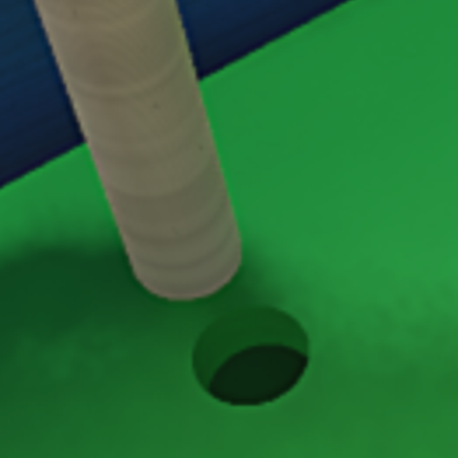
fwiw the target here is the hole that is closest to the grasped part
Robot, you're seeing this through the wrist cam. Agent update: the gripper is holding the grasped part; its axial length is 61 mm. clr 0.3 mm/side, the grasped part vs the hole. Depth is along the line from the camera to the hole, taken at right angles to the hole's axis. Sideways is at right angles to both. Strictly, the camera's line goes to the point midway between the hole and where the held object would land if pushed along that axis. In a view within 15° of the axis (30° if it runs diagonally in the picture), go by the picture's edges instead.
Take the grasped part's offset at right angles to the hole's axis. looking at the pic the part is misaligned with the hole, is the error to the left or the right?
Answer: to the left

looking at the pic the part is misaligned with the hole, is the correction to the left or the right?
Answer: to the right

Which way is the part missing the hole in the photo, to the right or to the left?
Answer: It's missing it to the left.

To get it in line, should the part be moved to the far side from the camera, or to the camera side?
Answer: To the camera side, 8 mm.

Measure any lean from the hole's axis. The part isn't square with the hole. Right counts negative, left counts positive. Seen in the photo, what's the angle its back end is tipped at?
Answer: -1.7°

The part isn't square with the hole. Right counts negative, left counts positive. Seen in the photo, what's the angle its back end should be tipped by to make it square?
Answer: 1.7°
